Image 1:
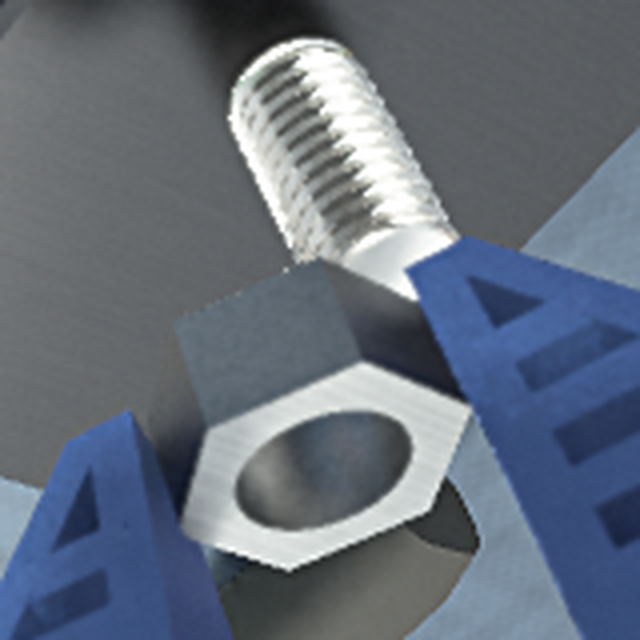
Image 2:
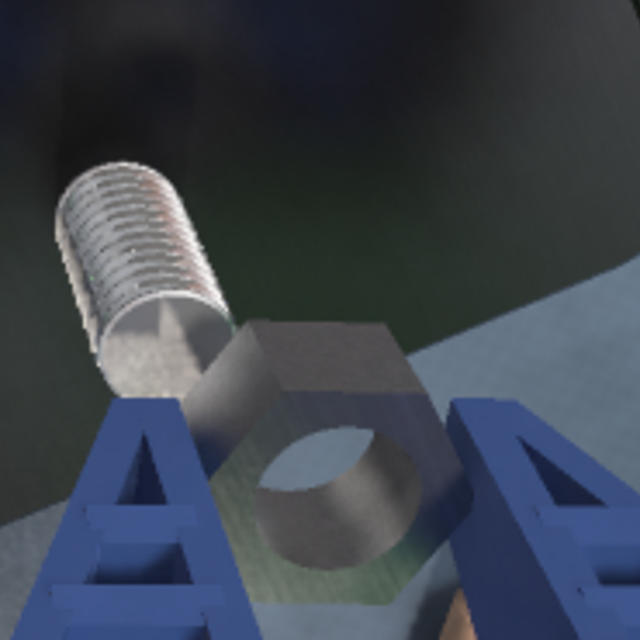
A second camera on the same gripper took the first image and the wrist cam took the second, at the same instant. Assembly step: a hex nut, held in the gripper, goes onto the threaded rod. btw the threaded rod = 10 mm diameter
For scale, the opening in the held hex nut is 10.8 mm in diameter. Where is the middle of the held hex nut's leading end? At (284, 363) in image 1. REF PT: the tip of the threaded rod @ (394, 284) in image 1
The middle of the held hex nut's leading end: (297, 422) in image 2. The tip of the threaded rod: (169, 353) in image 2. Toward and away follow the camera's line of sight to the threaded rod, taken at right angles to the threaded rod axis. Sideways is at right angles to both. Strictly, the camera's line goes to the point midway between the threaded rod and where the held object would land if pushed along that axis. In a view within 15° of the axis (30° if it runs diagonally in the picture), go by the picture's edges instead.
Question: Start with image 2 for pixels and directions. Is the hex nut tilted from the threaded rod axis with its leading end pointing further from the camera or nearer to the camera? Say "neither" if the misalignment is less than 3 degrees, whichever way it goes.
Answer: neither
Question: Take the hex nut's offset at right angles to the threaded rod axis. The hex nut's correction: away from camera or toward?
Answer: Toward the camera.
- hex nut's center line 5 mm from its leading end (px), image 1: (307, 426)
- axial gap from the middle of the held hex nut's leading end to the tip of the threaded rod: 0.0039 m
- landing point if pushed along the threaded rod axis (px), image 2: (282, 390)
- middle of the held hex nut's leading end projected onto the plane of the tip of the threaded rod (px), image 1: (264, 317)
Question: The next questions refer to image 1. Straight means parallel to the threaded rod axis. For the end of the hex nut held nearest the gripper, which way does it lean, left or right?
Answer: left
